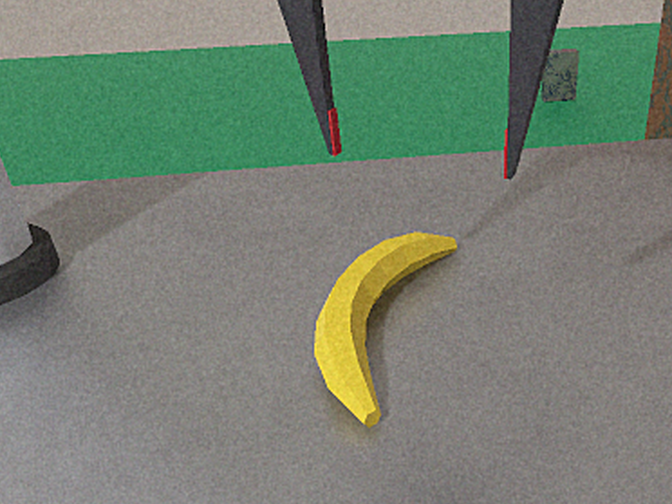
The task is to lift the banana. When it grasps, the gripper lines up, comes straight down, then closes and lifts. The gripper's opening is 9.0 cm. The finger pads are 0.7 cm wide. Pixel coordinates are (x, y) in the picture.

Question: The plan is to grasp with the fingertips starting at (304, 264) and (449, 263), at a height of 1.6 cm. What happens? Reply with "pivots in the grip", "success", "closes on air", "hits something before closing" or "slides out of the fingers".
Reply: slides out of the fingers
